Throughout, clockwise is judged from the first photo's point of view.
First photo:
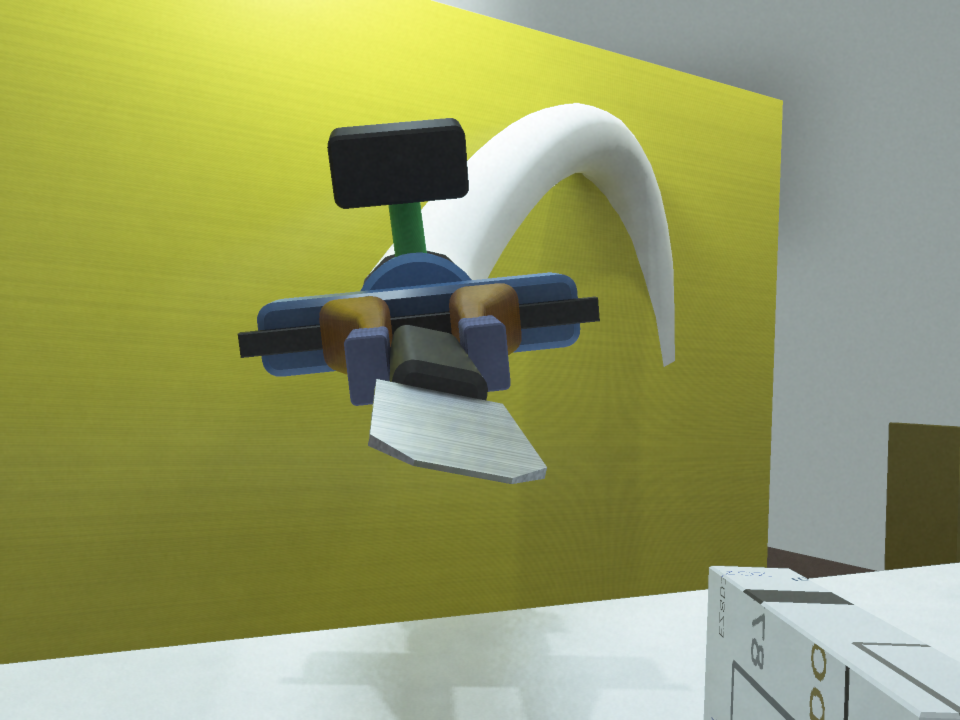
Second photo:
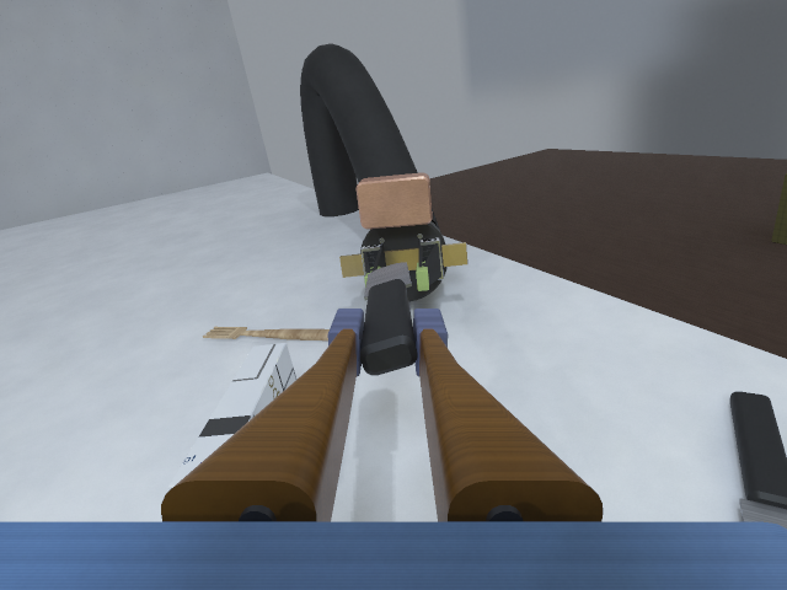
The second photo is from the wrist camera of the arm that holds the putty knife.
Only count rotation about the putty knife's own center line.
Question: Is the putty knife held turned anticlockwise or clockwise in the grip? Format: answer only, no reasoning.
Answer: clockwise
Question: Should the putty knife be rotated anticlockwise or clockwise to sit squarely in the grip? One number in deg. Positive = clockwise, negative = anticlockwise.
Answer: -17
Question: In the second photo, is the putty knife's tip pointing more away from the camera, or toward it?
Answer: away
